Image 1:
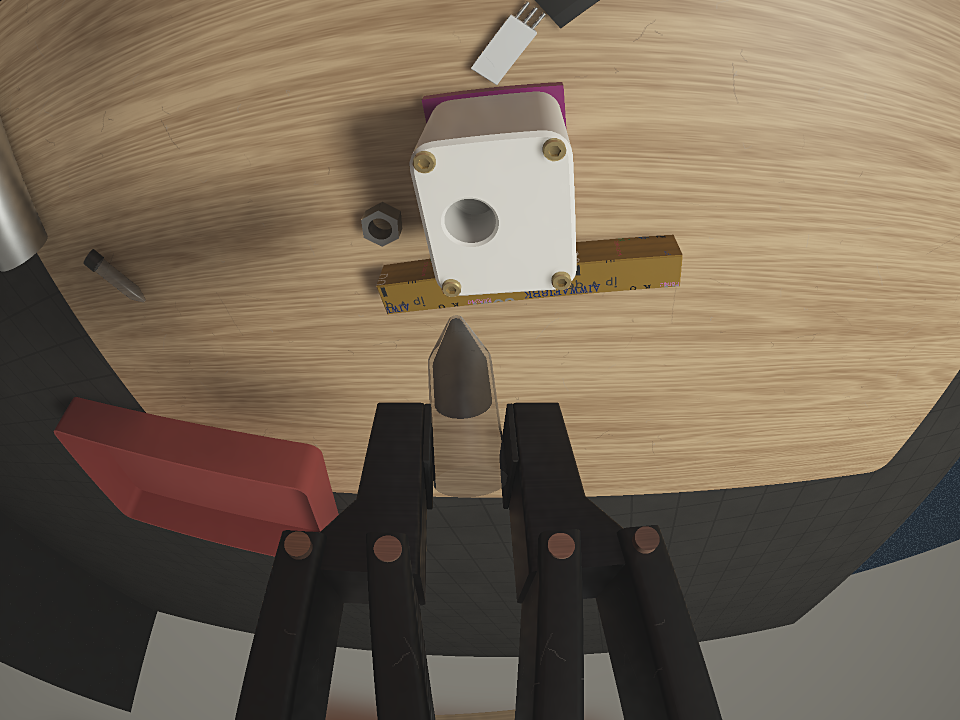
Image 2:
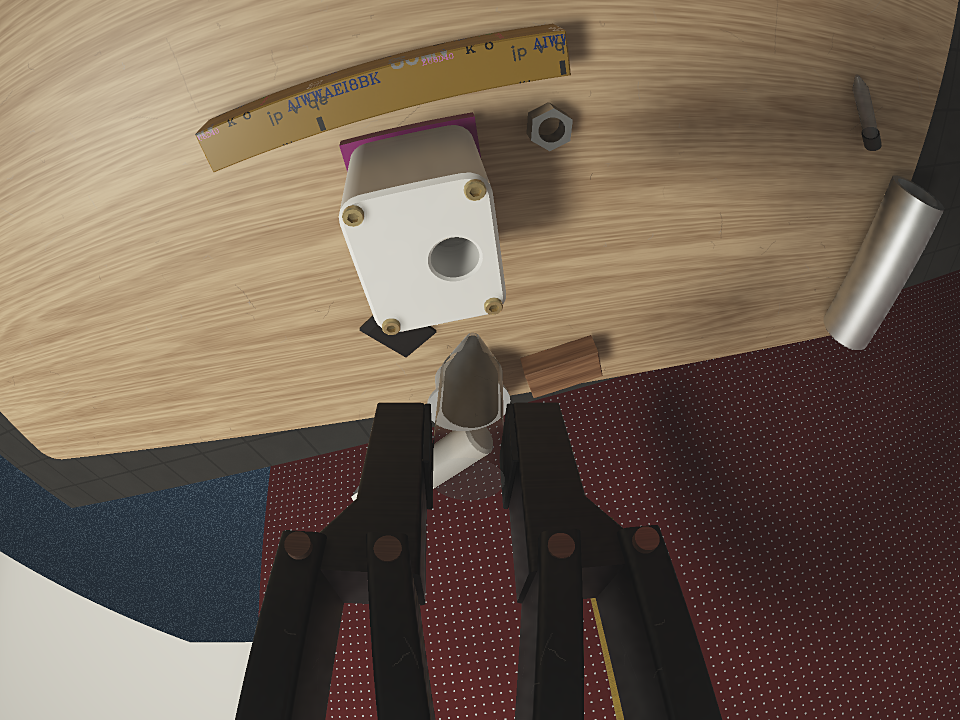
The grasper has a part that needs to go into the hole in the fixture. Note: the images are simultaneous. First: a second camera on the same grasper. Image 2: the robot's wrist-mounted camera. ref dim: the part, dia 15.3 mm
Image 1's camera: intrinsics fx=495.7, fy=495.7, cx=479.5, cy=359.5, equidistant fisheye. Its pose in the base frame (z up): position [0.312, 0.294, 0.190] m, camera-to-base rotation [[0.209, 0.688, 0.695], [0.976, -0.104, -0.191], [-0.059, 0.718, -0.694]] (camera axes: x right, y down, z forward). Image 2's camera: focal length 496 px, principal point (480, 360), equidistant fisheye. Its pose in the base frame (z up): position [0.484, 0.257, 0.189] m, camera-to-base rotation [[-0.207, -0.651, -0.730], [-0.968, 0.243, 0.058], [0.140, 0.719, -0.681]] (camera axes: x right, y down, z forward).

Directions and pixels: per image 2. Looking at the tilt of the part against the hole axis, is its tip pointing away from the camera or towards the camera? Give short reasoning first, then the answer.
If it were straight, the part would be seen about 44° from end-on
It's seen about 39° from end-on
Its rear end leans 44 - 39 = 5° towards the camera, so its tip points away from the camera
Final answer: away
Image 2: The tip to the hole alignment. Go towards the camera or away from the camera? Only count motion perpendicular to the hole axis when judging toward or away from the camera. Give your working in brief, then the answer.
Image 2: tip at (472, 338), hole at (455, 259)
Image 1: tip at (455, 320), hole at (469, 223)
Let g be the gap along the axis, d the offset away from image 2's camera, and s the offset to the right in image 2
s ≈ 0.9 mm
In image 2 it looks 21.4 mm out along the axis: 0.58 g + 0.82 d = 21.4
In image 1 it looks 25.1 mm out along the axis: 0.51 g - 0.83 d + 0.22 s = 25.1
Solving: g = 42.4 mm, d = -3.9 mm
Final answer: away
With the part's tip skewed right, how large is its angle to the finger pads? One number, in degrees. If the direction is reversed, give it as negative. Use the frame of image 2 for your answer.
3
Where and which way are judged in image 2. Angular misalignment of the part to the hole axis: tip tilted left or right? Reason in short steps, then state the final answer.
Tip at (472, 338)
30 mm back along its center line: (469, 423)
If it were straight, that would be at (490, 429)
The difference has a component of 19.1 px left
At about 4.46 px/mm, that's 19.1 / 4.46 = 4.3 mm
Its rear end leans asin(4.3 / 30) = 8° that way, so its tip points right
Final answer: right
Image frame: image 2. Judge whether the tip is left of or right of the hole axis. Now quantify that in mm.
right, 0.9 mm
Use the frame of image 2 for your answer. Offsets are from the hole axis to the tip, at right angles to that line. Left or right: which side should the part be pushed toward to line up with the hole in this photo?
left
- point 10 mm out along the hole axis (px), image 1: (467, 239)
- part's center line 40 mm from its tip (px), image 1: (468, 459)
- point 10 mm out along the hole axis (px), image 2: (458, 277)
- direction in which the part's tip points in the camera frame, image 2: [0.02, -0.66, 0.75]
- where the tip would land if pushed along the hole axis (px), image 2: (456, 249)
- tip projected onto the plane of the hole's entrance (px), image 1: (468, 233)
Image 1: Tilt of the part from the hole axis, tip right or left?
left
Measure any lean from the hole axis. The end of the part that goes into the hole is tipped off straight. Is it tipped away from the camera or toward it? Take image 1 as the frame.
toward
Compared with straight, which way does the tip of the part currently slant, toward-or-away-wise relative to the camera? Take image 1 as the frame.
Toward the camera
